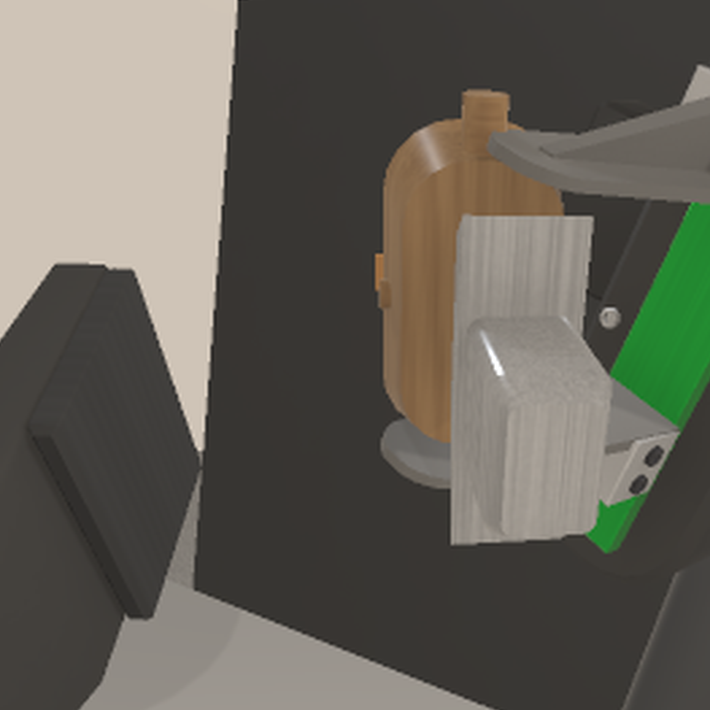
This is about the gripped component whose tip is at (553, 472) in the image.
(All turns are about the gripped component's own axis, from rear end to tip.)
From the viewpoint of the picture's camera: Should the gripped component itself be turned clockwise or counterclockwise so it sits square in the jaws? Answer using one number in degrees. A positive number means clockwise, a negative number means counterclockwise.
+16
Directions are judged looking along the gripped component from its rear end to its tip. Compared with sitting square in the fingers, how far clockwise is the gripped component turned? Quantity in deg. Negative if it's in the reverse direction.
+16
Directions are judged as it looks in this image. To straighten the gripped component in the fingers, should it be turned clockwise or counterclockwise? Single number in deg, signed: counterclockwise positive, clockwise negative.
-16
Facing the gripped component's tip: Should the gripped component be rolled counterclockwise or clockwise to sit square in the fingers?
Clockwise
